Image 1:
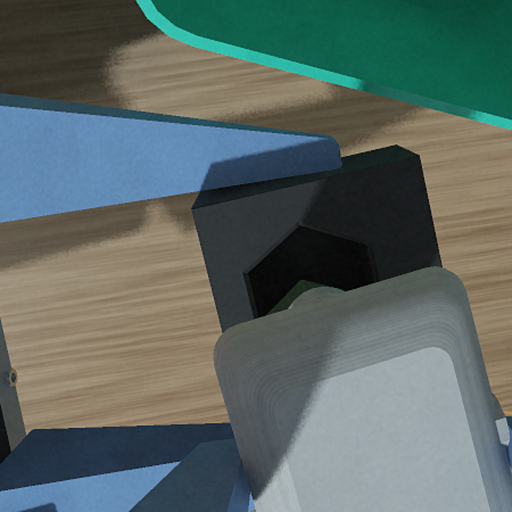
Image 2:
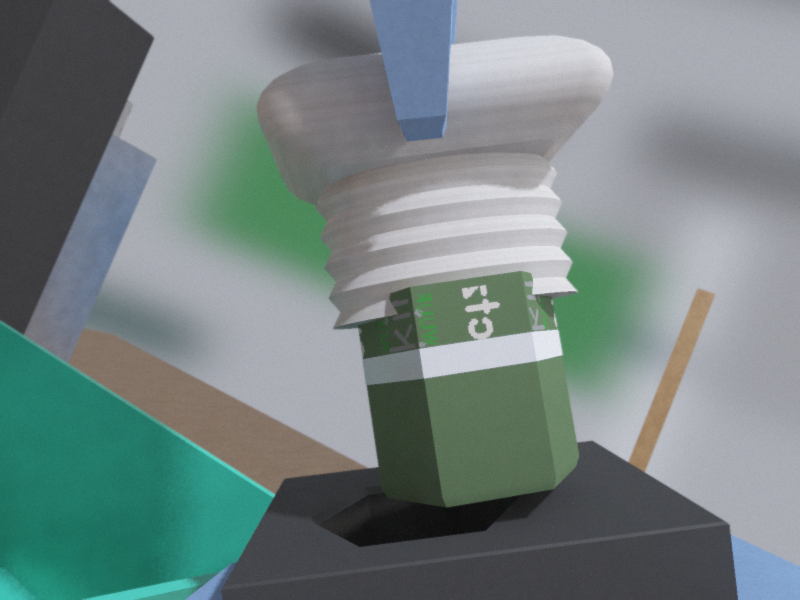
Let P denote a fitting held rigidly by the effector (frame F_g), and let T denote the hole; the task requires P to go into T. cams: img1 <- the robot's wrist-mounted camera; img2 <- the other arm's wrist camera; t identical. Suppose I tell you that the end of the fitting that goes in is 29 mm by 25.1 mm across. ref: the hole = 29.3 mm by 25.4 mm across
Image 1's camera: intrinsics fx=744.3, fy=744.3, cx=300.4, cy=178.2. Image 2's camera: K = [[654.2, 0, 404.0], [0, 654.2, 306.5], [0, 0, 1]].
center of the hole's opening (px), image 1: (315, 293)
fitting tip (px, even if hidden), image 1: (318, 344)
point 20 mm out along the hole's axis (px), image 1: (323, 324)
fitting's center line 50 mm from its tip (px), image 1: (373, 450)
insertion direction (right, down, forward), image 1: [-0.05, -0.13, 0.99]
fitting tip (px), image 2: (483, 482)
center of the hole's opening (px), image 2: (416, 506)
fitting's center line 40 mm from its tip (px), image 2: (439, 210)
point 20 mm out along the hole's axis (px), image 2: (400, 369)
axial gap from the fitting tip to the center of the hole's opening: 3 mm
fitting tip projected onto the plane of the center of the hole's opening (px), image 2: (485, 501)
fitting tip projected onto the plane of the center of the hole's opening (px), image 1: (317, 339)
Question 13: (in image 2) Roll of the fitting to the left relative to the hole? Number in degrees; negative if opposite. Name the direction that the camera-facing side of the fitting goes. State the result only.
-2
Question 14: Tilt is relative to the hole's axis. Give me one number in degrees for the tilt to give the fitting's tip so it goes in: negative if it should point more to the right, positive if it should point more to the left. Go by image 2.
+2°
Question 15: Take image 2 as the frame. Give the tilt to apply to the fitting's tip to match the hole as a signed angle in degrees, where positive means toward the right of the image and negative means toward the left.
-2°
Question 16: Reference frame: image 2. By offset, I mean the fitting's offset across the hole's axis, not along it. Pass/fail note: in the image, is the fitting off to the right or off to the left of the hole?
Off to the right
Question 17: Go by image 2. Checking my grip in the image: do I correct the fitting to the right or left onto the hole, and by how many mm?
Left, 10 mm
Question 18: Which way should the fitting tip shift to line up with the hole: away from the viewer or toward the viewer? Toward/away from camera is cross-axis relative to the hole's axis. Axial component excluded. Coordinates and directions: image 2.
away
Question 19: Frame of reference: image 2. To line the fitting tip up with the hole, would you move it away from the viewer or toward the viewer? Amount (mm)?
away, 1 mm
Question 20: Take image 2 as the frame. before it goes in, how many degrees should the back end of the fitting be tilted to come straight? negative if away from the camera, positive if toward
+5°
